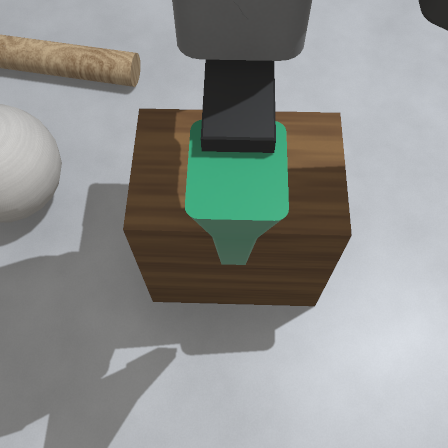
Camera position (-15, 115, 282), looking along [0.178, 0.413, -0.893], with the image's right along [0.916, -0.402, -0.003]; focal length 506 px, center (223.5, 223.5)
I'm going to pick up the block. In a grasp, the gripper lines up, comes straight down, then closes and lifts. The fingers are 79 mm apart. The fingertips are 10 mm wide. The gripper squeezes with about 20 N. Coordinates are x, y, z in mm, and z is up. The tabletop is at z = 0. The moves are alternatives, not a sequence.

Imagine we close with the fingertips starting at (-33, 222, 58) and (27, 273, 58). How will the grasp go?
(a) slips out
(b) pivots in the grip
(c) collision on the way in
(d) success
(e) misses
a

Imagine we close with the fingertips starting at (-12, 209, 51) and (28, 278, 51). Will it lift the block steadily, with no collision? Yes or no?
Yes

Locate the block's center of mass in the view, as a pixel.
(236, 217)

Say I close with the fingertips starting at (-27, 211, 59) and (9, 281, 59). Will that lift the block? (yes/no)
no

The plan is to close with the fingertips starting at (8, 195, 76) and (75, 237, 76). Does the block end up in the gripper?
No

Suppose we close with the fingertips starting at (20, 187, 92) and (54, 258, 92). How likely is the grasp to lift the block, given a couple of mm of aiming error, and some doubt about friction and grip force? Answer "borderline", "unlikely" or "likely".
borderline
